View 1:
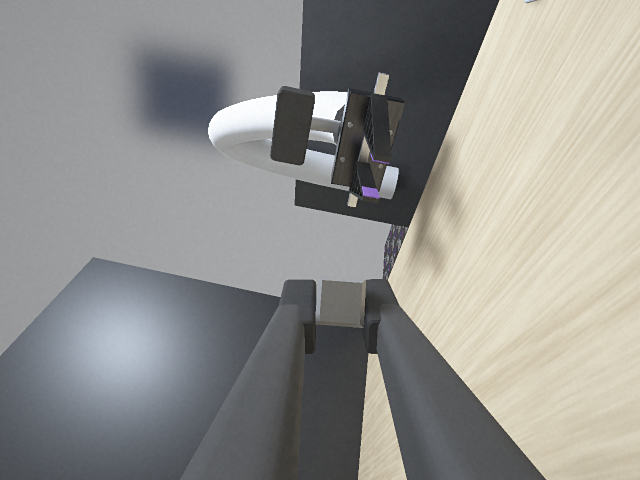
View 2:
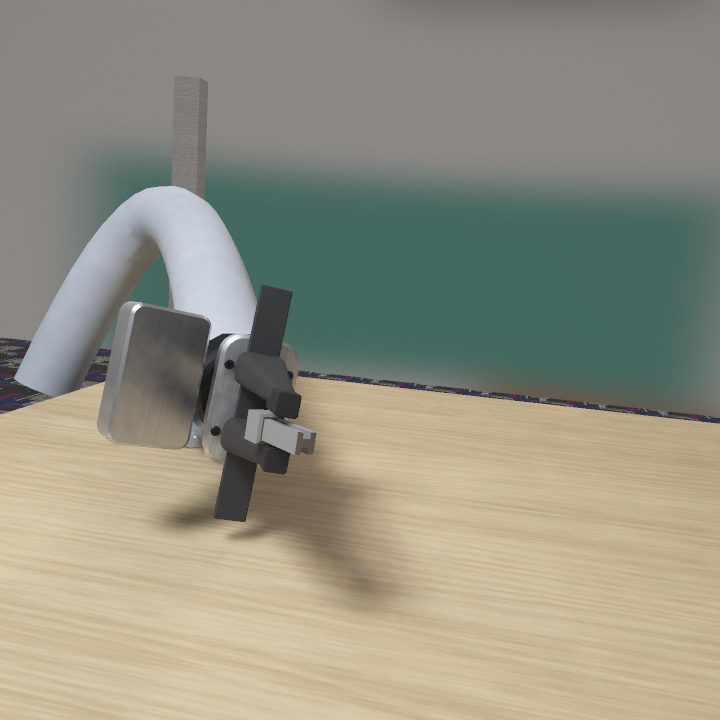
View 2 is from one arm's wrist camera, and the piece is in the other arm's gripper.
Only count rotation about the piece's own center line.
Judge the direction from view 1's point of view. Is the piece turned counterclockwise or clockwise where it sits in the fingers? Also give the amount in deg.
clockwise, 4°
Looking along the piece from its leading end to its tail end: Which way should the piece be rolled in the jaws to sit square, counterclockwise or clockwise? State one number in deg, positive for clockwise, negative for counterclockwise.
+4
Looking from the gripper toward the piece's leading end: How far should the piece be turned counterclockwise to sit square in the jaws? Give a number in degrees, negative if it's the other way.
+4
